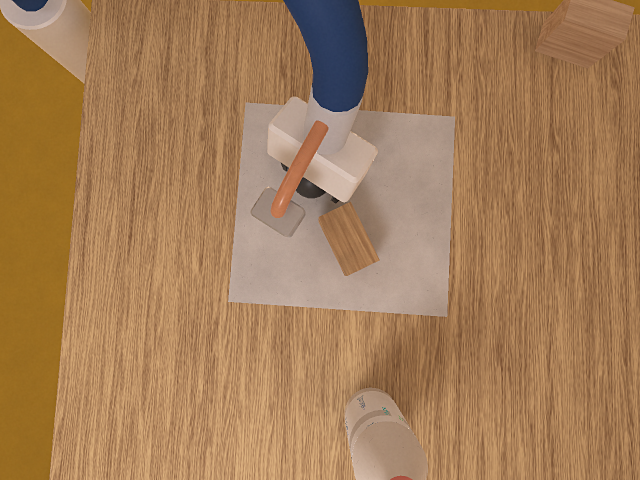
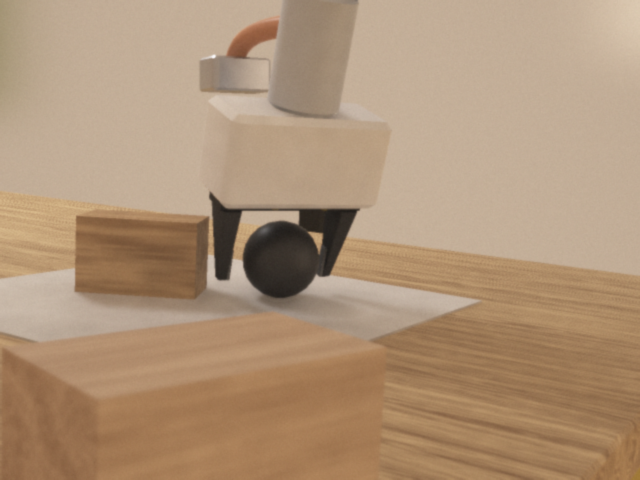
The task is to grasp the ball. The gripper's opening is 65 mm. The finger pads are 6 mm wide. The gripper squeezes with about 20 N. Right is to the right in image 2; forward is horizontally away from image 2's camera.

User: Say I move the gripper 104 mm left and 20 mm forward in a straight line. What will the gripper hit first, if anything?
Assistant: The ball
